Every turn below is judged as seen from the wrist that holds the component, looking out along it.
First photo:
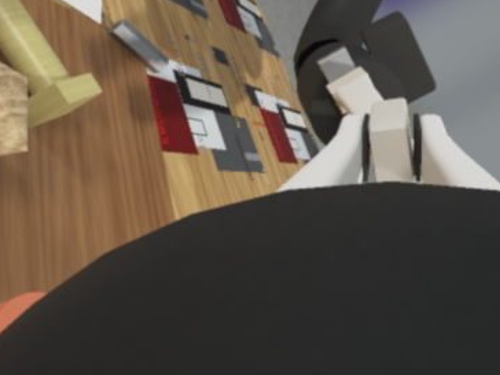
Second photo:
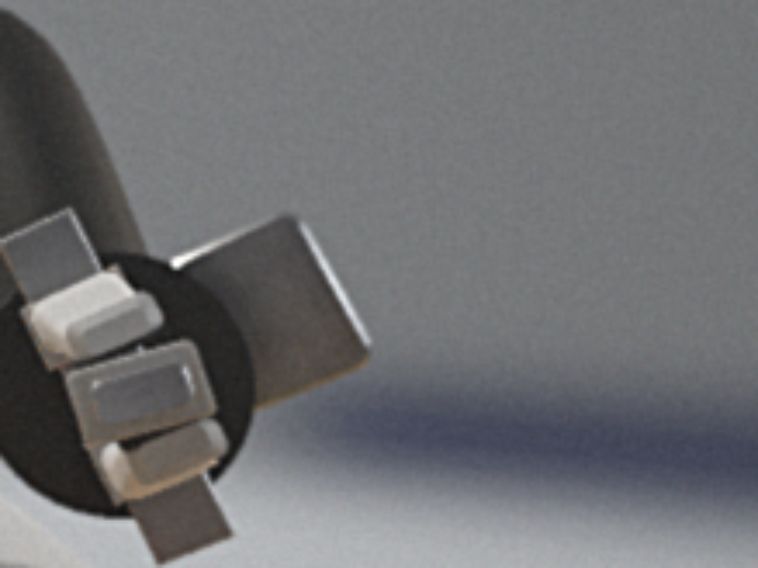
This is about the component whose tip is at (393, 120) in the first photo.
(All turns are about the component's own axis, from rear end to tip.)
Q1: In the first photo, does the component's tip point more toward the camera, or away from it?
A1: Away
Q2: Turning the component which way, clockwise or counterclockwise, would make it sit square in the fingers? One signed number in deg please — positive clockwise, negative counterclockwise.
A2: 8
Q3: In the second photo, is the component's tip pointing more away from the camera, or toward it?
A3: Toward
